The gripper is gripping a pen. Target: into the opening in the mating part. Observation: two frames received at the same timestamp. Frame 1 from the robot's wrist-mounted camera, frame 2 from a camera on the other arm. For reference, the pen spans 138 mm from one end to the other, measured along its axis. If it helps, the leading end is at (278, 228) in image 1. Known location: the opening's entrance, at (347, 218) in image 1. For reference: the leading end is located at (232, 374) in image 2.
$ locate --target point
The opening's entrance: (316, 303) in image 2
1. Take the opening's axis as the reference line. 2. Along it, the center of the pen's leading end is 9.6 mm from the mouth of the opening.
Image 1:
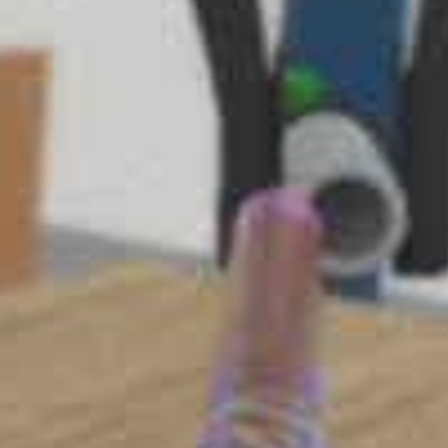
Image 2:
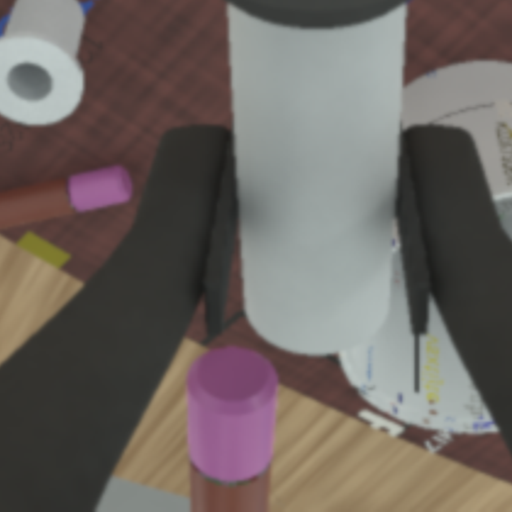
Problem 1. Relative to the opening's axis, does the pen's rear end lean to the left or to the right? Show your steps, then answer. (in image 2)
Leading end at (232, 374)
20 mm back along its center line: (230, 482)
If it were straight, that would be at (242, 483)
The difference has a component of 12.1 px to the left
At about 9.29 px/mm, that's 12.1 / 9.29 = 1.3 mm
Its rear end leans asin(1.3 / 20) = 4° that way, so its leading end points to the right
=> left
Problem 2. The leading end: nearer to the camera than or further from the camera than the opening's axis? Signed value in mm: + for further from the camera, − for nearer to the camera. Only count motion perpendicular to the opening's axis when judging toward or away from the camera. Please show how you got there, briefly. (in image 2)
Image 2: leading end at (232, 374), opening at (316, 303)
Image 1: leading end at (278, 228), opening at (347, 218)
Let g be the gap along the axis, d the offset away from image 2's camera, and s the offset to the right in image 2
s ≈ -8.0 mm
In image 2 it looks 7.0 mm out along the axis: 0.67 g - 0.74 d - 0.05 s = 7.0
In image 1 it looks -1.8 mm out along the axis: 0.22 g + 0.87 d + 0.45 s = -1.8
Solving: g = 9.5 mm, d = -0.3 mm
=> -0.3
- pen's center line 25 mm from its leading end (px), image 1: (273, 283)
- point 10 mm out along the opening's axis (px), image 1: (355, 238)
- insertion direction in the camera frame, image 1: [-0.04, -0.18, 0.98]
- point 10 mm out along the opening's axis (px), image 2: (316, 371)
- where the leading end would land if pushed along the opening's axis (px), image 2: (226, 309)
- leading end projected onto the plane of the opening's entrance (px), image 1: (274, 210)
